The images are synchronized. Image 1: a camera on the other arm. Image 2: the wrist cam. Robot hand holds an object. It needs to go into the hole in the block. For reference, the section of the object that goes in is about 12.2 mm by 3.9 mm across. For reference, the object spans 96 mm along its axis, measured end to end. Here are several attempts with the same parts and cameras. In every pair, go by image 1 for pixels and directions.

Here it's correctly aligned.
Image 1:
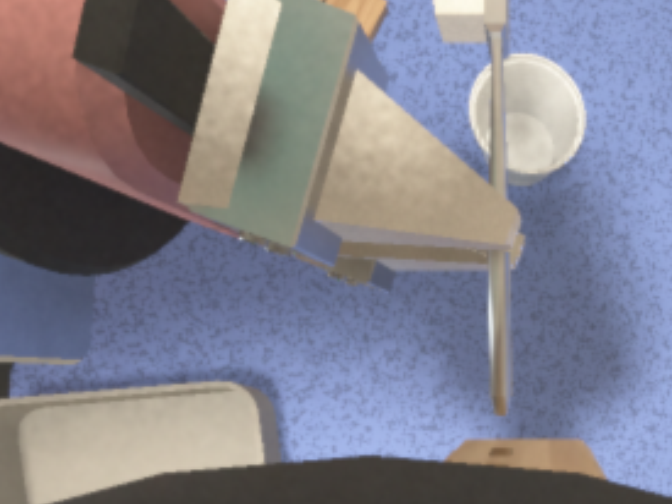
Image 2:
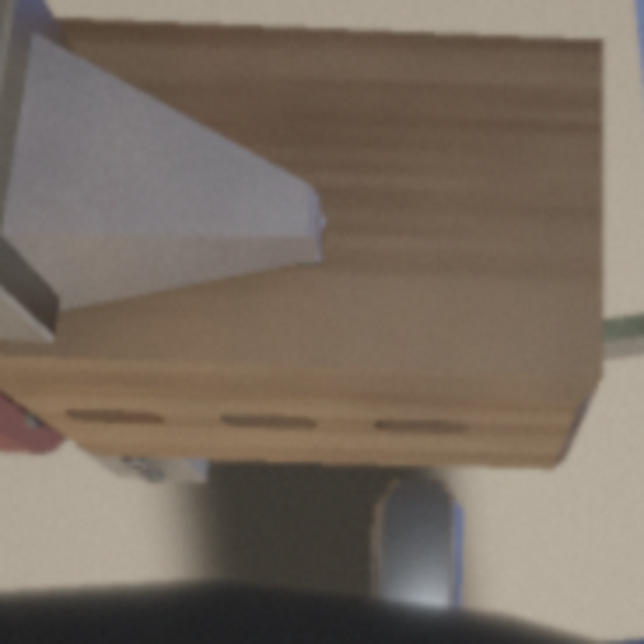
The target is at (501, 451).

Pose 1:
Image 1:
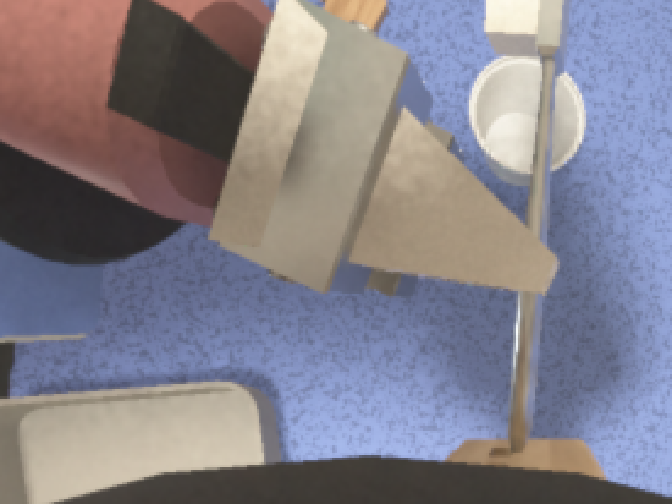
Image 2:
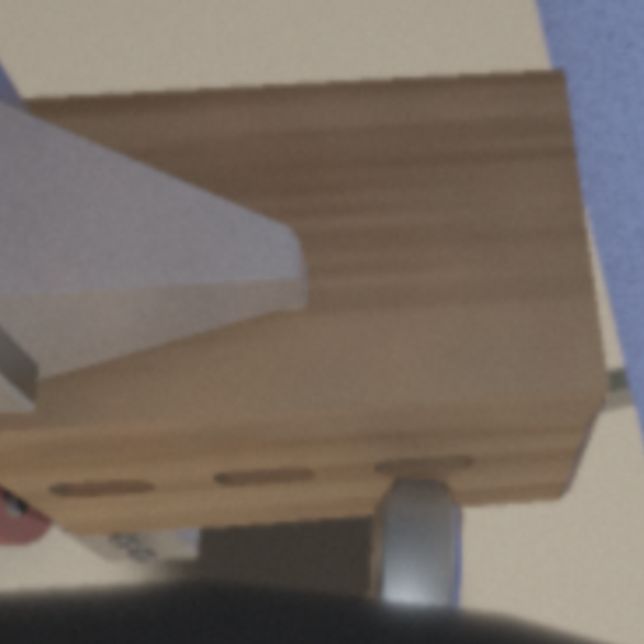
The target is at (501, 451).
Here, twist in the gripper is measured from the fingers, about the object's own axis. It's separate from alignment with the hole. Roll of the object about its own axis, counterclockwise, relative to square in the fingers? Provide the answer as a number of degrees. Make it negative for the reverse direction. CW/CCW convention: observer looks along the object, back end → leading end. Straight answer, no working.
-6

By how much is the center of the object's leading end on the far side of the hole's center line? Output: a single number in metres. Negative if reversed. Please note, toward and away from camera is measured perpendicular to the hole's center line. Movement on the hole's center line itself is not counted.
-0.0010

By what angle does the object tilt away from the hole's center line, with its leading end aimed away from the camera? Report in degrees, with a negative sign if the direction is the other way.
+7

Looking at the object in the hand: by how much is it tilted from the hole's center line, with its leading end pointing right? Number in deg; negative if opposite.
-5

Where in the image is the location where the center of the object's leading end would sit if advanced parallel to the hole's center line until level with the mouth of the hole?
(518, 452)

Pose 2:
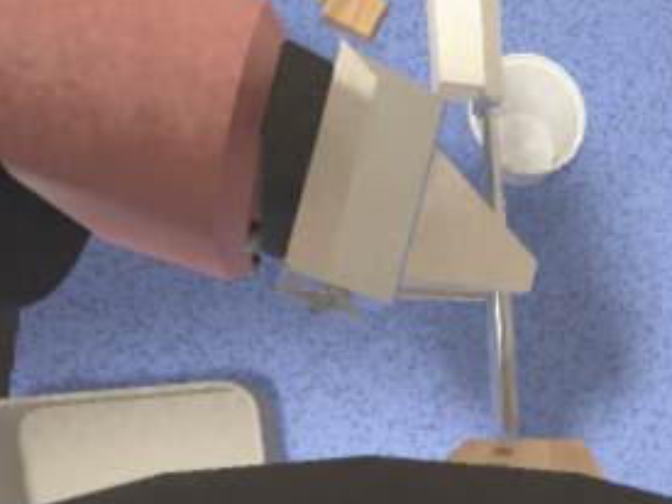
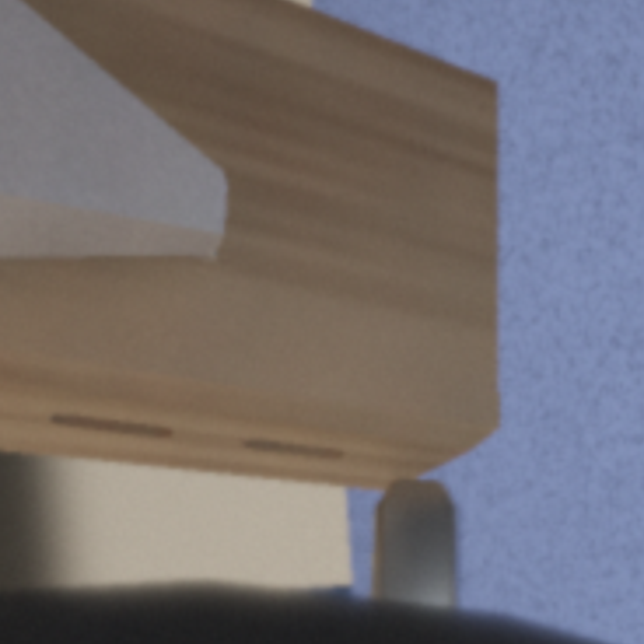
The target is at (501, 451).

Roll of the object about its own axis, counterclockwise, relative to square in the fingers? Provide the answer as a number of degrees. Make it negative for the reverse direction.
-6

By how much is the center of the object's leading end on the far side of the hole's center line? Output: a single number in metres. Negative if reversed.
+0.0173

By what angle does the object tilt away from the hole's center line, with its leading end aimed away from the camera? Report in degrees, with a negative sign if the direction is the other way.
+3

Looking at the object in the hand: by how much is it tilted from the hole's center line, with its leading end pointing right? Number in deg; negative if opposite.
+2

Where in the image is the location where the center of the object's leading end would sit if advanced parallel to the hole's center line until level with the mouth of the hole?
(505, 441)
